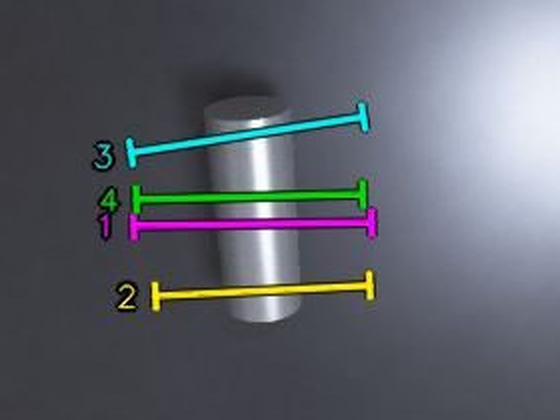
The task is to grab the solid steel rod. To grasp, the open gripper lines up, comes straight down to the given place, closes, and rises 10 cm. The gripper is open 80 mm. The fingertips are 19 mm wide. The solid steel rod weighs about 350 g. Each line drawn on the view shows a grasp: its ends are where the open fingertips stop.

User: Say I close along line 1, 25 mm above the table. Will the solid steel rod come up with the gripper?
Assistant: No.
